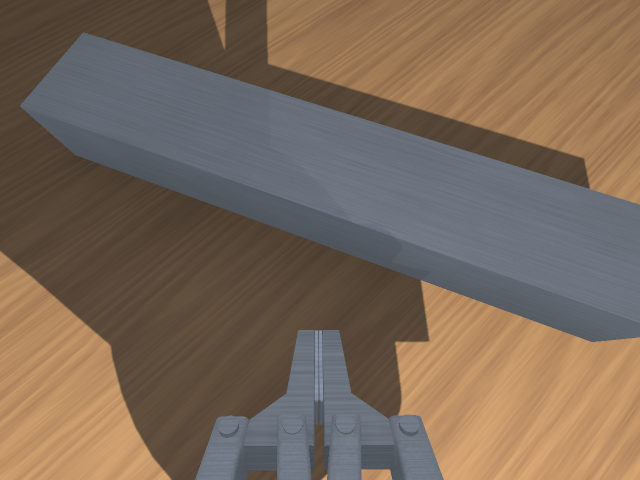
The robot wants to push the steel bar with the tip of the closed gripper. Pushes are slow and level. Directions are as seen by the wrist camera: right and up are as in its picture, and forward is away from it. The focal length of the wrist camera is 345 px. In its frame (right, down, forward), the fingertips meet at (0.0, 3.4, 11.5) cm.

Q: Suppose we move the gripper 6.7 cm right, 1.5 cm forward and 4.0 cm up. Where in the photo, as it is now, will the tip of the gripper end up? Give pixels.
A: (496, 224)

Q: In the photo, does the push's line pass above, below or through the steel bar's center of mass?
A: Below it

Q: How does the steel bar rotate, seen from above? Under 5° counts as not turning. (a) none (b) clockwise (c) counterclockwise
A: c
